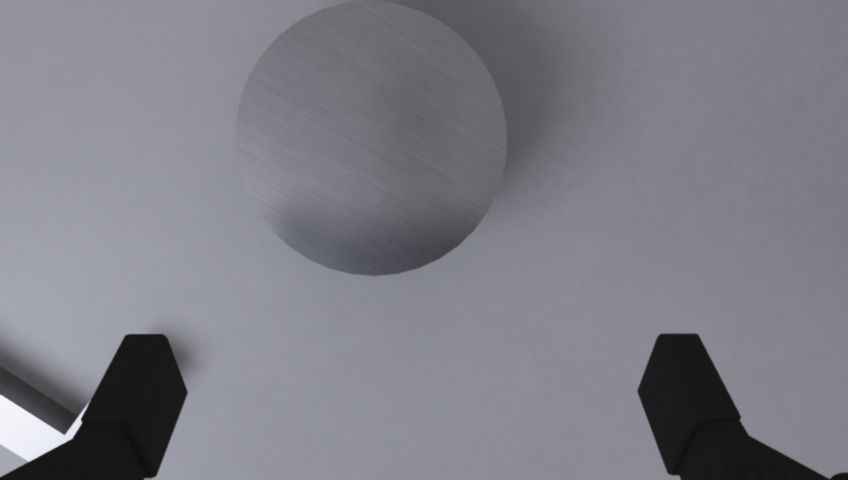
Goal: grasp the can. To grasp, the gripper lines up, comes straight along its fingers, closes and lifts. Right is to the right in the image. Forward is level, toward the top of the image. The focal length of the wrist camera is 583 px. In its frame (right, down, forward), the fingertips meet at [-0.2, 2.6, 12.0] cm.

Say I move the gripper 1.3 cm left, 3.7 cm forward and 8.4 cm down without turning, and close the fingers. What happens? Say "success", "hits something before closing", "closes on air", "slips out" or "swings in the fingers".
success

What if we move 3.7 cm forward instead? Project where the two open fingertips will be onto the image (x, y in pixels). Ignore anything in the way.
[161, 185] and [661, 186]

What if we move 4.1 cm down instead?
[238, 300] and [588, 300]

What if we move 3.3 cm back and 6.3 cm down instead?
[265, 375] and [562, 374]
